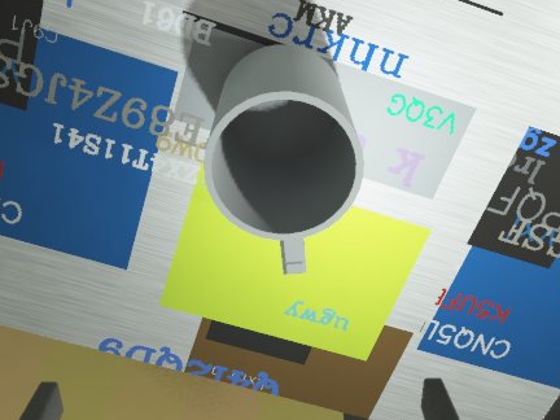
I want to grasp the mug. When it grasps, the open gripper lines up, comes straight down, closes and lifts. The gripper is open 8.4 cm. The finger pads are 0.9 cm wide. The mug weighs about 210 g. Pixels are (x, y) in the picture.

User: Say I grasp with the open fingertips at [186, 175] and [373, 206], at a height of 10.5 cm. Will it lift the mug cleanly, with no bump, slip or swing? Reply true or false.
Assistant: false
